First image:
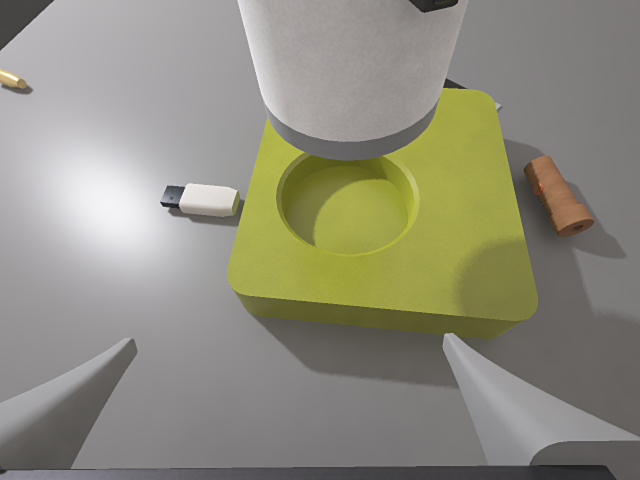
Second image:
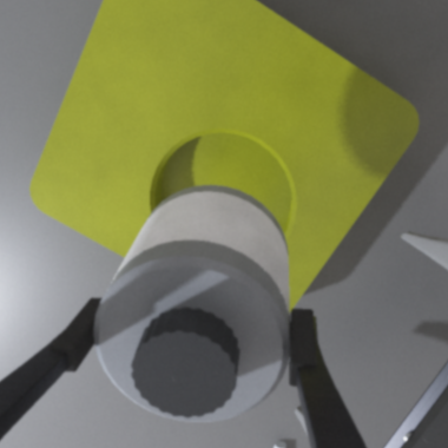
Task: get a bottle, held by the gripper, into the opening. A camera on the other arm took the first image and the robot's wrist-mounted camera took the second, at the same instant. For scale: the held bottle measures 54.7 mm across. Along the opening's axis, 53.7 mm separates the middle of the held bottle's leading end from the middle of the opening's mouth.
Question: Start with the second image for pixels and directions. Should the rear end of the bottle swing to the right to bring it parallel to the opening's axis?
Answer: No
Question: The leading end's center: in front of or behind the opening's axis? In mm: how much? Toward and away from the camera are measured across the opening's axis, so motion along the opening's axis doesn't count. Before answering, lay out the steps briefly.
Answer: The second image: leading end at x=213, y=255, opening at x=222, y=205
The first image: leading end at x=349, y=99, opening at x=347, y=193
Let g be the gap along the axis, d the offset away from the second image's camera, and s the offset to the right in the second image
s ≈ 3.5 mm
In the second image it looks 18.1 mm out along the axis: 0.3 g + 0.95 d - 0.02 s = 18.1
In the first image it looks 30.1 mm out along the axis: 0.62 g - 0.14 d - 0.78 s = 30.1
Solving: g = 53.5 mm, d = 2.2 mm
Answer: Behind, 2.2 mm
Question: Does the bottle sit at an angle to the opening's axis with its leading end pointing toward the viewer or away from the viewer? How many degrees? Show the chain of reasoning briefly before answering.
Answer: If it were straight, the bottle would be seen about 22° from end-on
It's seen about 25° from end-on
Its rear end leans 25 - 22 = 3° away from the viewer, so its leading end points toward the viewer
Answer: Toward, 3°
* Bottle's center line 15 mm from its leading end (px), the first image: x=350, y=56
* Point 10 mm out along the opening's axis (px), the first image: x=348, y=178
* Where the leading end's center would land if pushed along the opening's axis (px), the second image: x=228, y=212
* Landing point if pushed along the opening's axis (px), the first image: x=343, y=199
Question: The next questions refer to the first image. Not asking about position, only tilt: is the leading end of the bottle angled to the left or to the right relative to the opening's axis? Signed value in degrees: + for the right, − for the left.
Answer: +2
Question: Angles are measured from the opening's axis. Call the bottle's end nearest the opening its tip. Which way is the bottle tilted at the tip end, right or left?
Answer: Right
